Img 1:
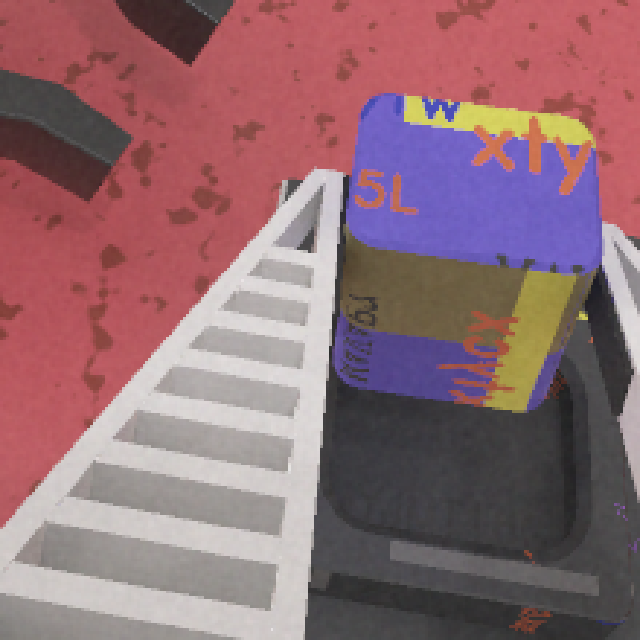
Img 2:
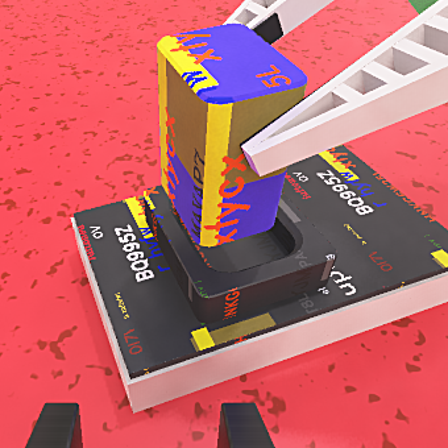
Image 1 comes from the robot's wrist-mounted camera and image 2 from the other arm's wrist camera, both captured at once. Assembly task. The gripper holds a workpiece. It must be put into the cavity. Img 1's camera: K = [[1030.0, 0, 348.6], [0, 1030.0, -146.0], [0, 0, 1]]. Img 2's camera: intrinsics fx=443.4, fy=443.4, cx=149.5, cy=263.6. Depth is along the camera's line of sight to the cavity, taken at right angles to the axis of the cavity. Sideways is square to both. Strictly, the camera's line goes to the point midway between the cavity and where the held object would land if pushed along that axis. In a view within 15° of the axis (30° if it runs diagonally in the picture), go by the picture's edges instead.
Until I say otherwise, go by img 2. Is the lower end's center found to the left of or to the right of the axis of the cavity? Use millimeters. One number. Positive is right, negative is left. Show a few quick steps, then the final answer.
Lower end at x=214, y=202, cavity at x=232, y=219
Gap along the axis ≈ 14.6 mm
Pushed straight in, it lands at x=212, y=237
Its miss has a component of 17.9 px left
Scale that way ≈ 3.04 px/mm
Offset = 17.9 / 3.04 = 5.9 mm
Answer: -5.9
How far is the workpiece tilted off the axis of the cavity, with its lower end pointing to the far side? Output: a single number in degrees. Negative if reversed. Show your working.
If it were straight, the workpiece would be seen about 51° from end-on
It's seen about 48° from end-on
Its rear end leans 51 - 48 = 3° to the near side, so its lower end points to the far side
Answer: 3
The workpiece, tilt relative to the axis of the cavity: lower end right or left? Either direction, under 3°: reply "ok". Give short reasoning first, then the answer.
Lower end at x=214, y=202
30 mm back along its center line: x=222, y=112
If it were straight, that would be at x=220, y=109
The difference has a component of 2.8 px right
At about 4.0 px/mm, that's 2.8 / 4.0 = 0.7 mm
Its rear end leans asin(0.7 / 30) = 1° that way, so its lower end points left
Answer: ok
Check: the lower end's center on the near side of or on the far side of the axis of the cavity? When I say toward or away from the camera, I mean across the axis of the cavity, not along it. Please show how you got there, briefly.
Img 2: lower end at x=214, y=202, cavity at x=232, y=219
Img 1: lower end at x=441, y=324, cavity at x=456, y=426
Let g be the gap along the axis, d the offset away from img 2's camera, and s the offset to the right in img 2
s ≈ -5.9 mm
In img 2 it looks 4.7 mm out along the axis: 0.75 g + 0.66 d + 0.02 s = 4.7
In img 1 it looks -8.6 mm across the axis (right is positive): 0.99 d - 0.12 s = -8.6
Solving: g = 14.7 mm, d = -9.4 mm
Answer: Near side
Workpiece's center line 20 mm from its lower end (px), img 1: x=455, y=262
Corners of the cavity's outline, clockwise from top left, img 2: x=167, y=196, x=245, y=175, x=306, y=245, x=215, y=273
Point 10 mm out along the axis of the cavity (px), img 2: x=234, y=195
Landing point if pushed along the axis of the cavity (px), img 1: x=427, y=362
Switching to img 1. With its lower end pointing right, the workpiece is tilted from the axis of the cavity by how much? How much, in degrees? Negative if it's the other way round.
3
